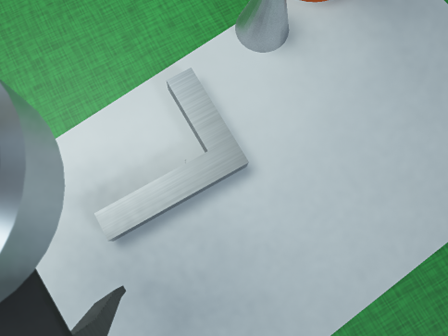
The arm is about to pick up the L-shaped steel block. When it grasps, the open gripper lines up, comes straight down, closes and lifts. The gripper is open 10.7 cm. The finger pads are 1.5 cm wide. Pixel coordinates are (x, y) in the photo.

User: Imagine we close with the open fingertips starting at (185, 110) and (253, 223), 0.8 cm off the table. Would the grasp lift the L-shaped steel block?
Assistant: No
